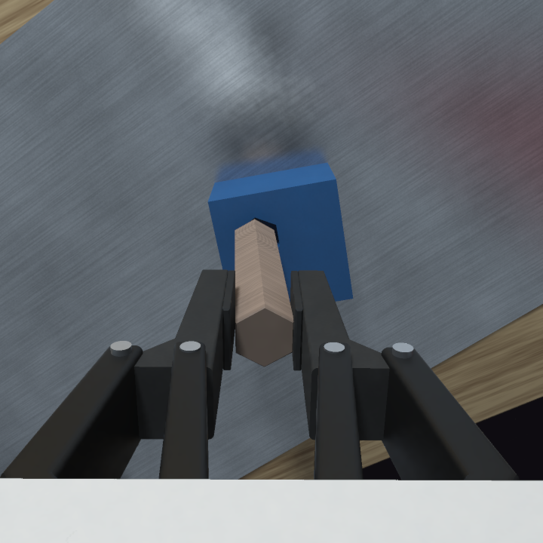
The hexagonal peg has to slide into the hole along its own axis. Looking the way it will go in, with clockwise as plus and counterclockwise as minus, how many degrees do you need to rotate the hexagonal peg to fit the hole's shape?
-10.8°

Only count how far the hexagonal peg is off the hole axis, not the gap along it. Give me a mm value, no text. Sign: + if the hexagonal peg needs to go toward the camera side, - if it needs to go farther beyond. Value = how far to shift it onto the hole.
-1.4

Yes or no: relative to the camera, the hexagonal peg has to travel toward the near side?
No

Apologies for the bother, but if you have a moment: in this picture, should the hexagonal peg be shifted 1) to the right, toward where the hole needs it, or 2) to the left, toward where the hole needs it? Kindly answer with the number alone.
1

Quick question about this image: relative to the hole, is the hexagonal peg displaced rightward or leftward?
It's displaced leftward.

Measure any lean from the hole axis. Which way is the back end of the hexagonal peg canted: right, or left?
It's canted right.

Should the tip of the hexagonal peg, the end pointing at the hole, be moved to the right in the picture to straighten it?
Yes
